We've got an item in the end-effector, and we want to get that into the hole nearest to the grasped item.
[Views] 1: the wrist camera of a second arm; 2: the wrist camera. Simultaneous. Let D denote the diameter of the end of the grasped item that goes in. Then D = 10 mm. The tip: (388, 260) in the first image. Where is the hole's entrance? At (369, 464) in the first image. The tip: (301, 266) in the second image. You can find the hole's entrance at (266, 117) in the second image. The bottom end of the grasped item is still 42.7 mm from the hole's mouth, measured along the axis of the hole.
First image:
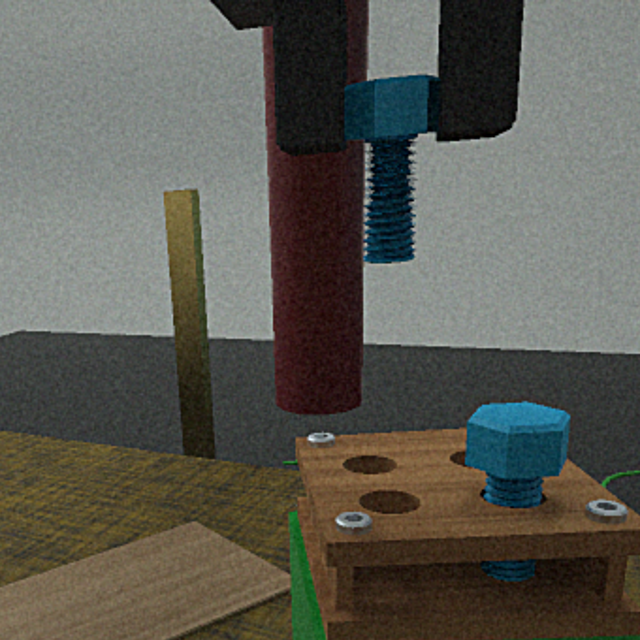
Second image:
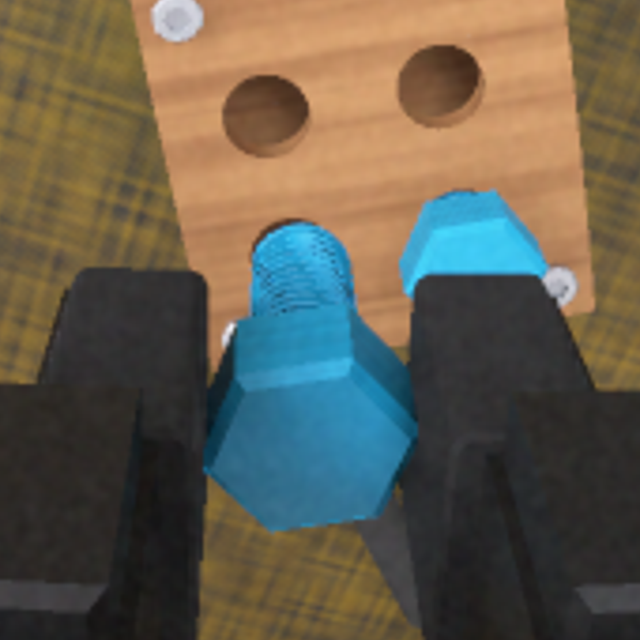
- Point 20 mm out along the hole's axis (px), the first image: (370, 373)
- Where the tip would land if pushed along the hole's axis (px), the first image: (385, 464)
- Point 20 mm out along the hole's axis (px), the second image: (266, 177)
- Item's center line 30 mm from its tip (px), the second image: (310, 444)
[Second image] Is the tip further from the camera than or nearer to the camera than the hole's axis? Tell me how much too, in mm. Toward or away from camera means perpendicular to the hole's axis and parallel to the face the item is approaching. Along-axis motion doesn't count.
Further, 0.2 mm
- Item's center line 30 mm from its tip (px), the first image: (391, 90)
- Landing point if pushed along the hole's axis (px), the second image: (292, 117)
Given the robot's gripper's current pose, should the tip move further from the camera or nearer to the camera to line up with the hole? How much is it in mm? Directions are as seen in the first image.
Further, 0.1 mm
